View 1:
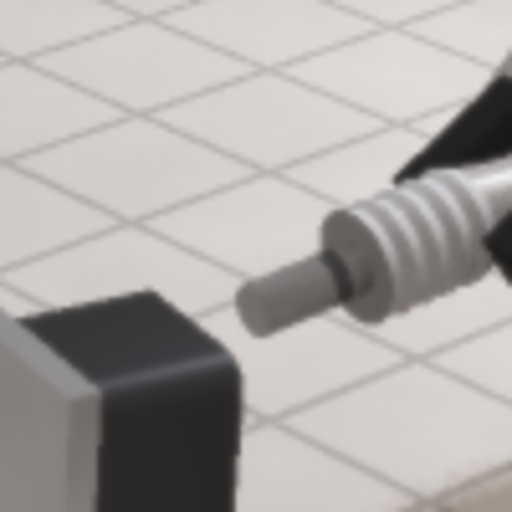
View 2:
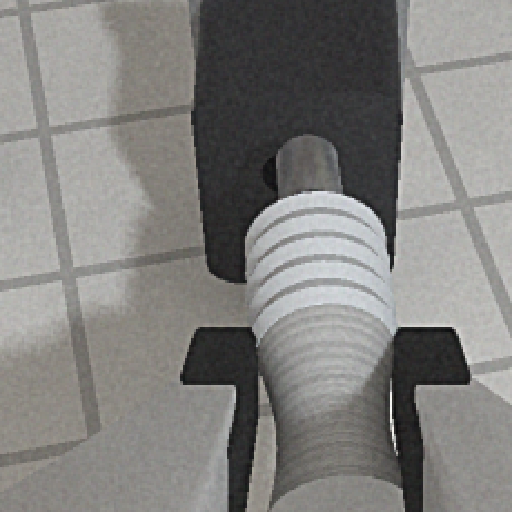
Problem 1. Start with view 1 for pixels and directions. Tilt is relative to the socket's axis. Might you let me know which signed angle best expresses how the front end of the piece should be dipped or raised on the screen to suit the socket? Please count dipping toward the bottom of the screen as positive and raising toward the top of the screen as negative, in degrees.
-9.1°

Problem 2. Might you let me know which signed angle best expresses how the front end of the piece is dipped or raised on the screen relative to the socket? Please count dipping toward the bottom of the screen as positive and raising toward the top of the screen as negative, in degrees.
+9.1°

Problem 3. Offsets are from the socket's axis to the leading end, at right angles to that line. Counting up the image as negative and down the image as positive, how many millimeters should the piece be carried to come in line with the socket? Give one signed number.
+13.4 mm

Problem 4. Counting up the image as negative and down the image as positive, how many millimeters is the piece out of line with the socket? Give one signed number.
-13.4 mm

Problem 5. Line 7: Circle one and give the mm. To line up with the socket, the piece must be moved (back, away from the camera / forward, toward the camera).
Back, away from the camera, 5.5 mm

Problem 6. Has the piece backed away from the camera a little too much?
No

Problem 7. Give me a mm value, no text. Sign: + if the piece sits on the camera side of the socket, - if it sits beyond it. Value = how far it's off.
5.5
